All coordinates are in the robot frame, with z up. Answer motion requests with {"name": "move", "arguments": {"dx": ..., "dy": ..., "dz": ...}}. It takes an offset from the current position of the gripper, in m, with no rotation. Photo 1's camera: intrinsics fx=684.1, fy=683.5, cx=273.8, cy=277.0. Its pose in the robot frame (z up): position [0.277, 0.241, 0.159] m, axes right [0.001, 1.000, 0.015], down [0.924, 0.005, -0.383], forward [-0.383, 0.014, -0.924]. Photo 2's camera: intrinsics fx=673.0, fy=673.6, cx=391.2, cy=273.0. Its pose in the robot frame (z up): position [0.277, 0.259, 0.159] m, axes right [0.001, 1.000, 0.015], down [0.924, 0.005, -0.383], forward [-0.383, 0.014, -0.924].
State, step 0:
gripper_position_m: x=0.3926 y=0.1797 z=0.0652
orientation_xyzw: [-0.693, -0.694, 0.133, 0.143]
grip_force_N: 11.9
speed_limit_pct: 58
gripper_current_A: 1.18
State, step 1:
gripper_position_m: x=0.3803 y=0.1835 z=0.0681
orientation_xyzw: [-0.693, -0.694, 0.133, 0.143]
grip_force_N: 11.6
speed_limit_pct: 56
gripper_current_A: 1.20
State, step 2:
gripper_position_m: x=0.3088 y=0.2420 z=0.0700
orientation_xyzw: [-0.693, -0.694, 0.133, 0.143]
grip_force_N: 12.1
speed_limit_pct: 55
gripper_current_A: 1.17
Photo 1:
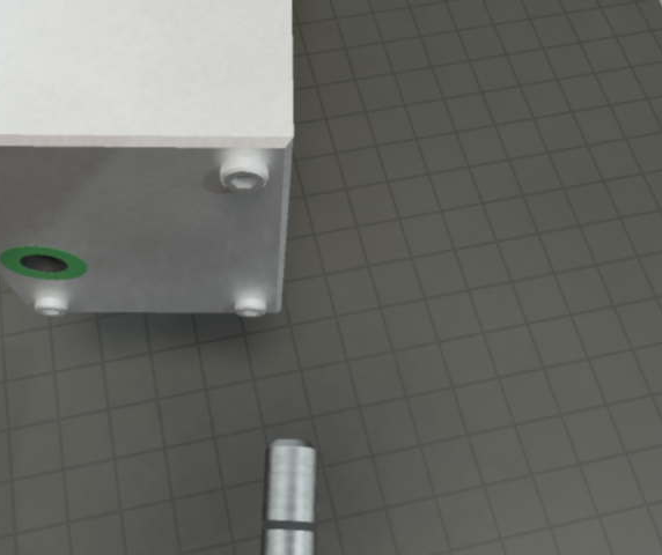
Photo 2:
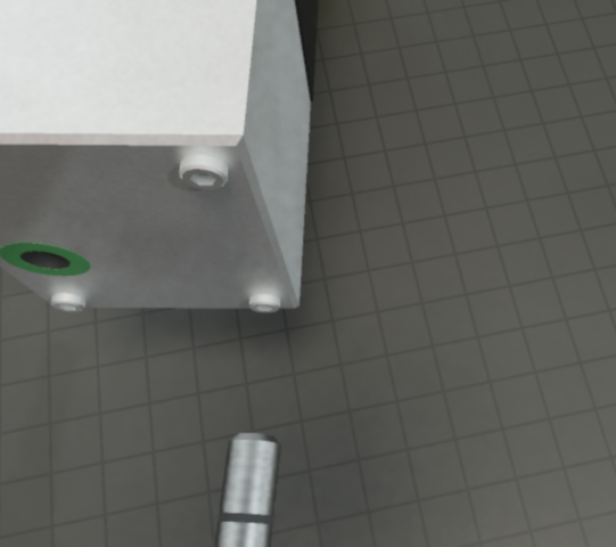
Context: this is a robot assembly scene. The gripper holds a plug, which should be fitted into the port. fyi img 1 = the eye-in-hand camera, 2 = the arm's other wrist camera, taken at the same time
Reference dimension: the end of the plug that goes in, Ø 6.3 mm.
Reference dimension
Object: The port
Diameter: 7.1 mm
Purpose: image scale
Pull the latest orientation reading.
[-0.693, -0.694, 0.133, 0.143]
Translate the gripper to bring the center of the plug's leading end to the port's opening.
{"name": "move", "arguments": {"dx": -0.0290, "dy": -0.0372, "dz": -0.0135}}
